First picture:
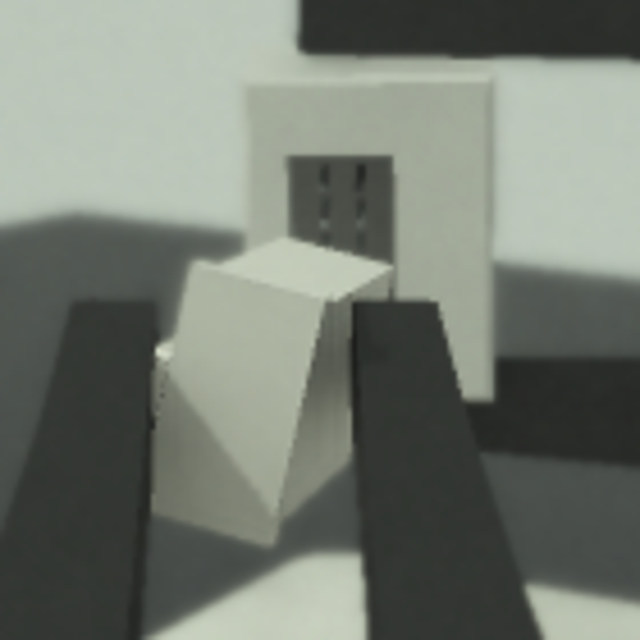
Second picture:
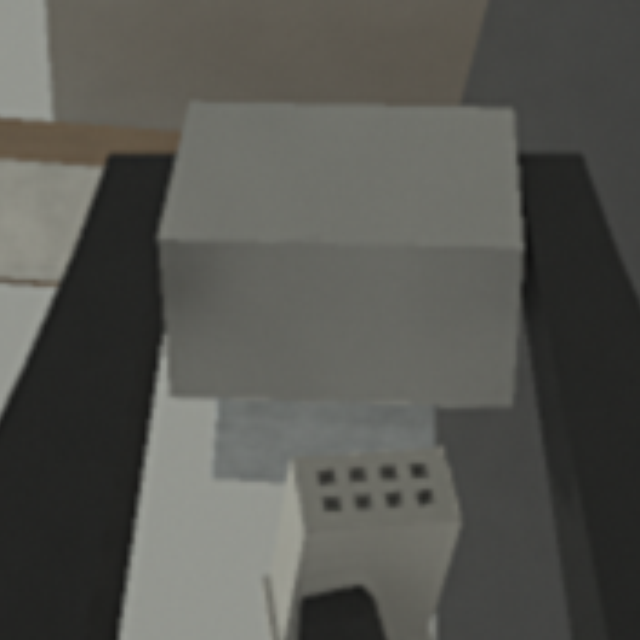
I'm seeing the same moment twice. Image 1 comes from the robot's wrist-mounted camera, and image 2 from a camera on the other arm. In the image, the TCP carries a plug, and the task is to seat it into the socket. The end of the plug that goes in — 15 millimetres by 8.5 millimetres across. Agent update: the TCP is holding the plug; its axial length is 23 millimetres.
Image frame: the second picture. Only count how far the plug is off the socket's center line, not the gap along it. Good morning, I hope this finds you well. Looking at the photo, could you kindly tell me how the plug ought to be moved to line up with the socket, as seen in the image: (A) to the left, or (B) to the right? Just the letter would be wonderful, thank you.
A
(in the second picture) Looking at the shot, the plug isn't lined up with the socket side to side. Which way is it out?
Right
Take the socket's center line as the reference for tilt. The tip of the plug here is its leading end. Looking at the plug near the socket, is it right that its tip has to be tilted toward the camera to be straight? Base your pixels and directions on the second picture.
No
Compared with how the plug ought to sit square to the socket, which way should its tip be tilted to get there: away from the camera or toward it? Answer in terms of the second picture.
Away from the camera
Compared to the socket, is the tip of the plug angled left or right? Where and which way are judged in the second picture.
Right.
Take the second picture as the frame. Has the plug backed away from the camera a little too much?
Yes
